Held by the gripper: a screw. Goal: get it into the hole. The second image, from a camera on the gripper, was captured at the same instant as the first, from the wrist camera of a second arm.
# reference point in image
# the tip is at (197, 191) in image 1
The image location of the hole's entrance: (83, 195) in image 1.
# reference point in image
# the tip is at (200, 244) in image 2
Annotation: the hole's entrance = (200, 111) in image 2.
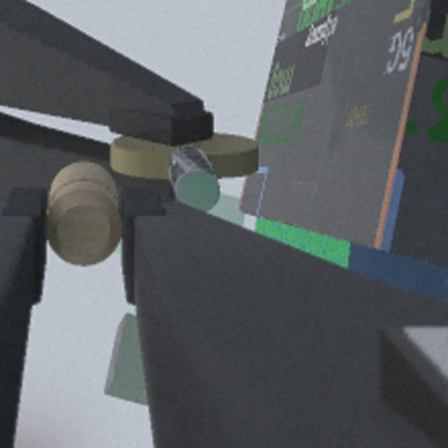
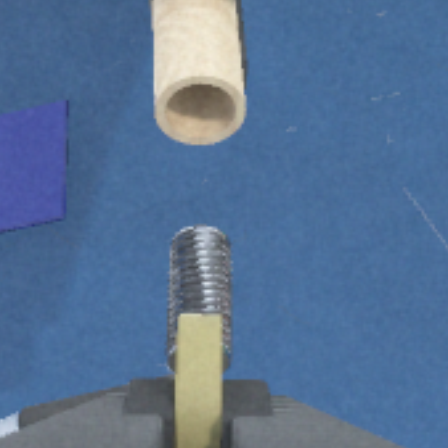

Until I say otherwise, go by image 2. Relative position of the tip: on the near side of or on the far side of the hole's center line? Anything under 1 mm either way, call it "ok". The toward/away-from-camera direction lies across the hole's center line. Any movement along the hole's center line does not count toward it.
Far side

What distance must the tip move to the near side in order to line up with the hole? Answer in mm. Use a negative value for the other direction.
19.1

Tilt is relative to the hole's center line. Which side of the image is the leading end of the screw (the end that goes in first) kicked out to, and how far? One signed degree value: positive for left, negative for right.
-3°

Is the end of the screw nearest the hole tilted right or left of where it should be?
right
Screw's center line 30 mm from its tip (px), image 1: (184, 152)
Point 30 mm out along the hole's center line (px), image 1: (83, 163)
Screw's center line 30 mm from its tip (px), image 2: (197, 440)
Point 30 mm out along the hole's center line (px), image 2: (211, 294)
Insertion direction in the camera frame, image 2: [-0.05, -0.66, 0.75]
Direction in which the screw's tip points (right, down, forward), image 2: [0.01, -0.68, 0.74]
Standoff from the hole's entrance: 4.1 mm
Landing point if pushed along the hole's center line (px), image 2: (199, 222)
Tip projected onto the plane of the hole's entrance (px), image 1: (200, 196)

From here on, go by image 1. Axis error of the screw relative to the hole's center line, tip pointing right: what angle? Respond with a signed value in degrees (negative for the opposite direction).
-1
